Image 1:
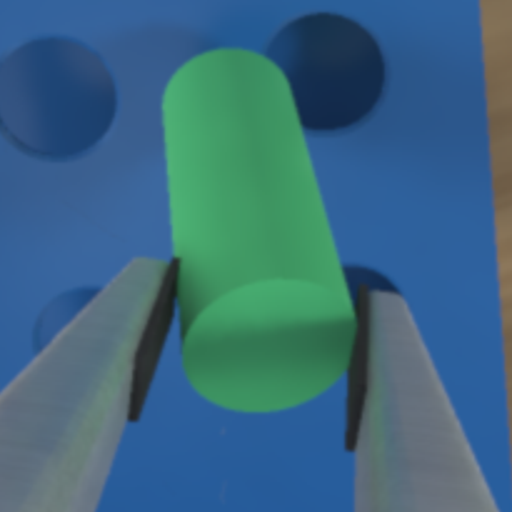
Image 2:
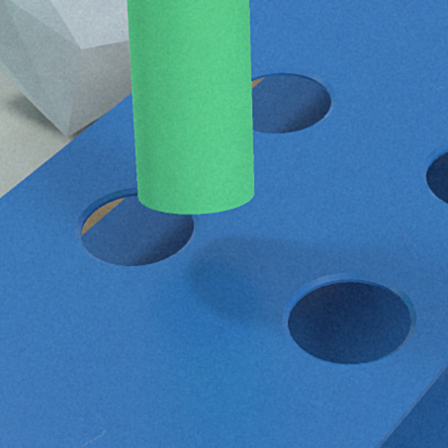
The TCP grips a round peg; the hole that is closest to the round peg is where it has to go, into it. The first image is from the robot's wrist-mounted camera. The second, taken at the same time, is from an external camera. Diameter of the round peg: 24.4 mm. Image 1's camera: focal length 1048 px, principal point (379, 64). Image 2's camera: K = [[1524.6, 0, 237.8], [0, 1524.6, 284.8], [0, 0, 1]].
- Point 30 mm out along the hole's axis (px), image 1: (318, 114)
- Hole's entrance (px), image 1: (323, 73)

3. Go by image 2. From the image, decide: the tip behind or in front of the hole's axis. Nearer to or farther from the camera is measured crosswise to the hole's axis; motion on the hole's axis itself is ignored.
In front

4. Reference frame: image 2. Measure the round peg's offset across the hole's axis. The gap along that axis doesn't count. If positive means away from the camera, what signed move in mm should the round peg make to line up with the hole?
+11.7 mm
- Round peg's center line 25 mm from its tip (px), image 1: (241, 180)
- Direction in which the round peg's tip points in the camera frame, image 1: [-0.22, -0.48, 0.85]

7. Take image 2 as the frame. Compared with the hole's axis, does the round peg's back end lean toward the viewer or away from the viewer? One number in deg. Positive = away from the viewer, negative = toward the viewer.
19

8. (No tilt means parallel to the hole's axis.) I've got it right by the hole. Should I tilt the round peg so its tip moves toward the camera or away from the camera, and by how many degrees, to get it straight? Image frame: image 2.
Tip away from the camera, 19°
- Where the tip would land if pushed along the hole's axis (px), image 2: (202, 252)

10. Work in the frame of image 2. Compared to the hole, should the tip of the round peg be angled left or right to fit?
Right.

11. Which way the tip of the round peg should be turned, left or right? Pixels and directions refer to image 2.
It should be turned to the right.
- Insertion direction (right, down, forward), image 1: [-0.02, -0.23, 0.97]
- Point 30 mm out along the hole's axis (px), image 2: (122, 115)
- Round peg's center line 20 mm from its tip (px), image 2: (192, 101)
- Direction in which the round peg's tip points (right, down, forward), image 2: [0.03, 0.92, 0.39]
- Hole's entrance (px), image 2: (136, 225)
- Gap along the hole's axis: 16.2 mm
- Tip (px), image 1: (227, 104)
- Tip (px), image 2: (196, 194)
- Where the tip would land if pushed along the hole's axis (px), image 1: (237, 83)

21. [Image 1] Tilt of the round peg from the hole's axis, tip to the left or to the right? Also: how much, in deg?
Left, 11 degrees
